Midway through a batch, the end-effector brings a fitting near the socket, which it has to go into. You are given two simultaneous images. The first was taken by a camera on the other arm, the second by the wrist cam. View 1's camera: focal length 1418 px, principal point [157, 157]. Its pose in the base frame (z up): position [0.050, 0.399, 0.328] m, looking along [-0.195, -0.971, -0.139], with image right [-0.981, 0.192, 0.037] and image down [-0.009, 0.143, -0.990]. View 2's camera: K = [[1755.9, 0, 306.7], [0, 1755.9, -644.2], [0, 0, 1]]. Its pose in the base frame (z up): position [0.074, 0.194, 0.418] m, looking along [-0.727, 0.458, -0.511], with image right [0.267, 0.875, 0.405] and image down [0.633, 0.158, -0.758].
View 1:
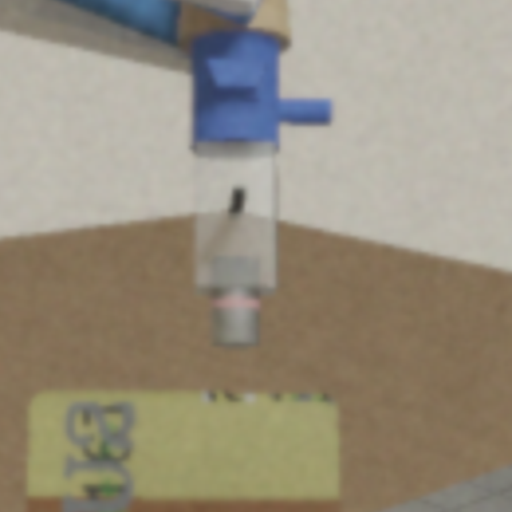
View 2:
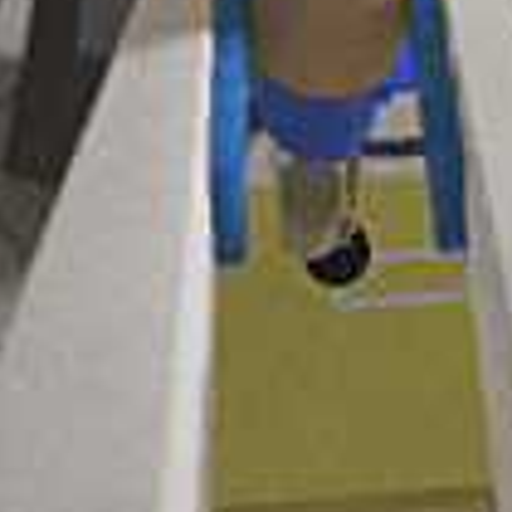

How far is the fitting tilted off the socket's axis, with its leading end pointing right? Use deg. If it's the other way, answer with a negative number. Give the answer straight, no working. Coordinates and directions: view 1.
0
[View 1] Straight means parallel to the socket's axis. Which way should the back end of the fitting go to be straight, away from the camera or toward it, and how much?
Away from the camera, 4 degrees.
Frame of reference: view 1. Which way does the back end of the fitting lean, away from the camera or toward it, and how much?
Toward the camera, 4 degrees.
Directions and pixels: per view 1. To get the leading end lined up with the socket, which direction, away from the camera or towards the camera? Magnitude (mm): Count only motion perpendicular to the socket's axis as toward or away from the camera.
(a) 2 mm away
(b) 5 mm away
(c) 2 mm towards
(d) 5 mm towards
c
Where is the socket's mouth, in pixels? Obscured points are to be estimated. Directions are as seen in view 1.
[251, 412]
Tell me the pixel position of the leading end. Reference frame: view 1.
[235, 345]
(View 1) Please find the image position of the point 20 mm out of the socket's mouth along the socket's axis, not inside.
[249, 206]
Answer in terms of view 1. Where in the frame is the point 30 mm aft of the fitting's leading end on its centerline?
[234, 48]
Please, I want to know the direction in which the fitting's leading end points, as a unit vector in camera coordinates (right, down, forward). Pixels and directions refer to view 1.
[-0.01, 0.97, -0.24]
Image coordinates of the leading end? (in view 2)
[307, 231]
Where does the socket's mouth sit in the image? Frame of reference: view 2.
[335, 251]
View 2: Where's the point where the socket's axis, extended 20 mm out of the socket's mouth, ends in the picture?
[328, 128]
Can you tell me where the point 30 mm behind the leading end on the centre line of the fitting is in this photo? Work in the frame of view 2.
[325, 24]
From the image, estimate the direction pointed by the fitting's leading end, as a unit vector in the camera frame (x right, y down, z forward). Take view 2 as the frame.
[-0.04, 0.79, 0.61]
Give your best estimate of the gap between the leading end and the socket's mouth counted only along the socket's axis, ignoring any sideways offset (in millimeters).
7 mm
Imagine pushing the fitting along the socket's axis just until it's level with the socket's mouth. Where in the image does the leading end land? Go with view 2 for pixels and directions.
[310, 270]
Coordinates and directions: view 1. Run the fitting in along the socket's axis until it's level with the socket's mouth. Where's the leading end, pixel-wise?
[235, 416]
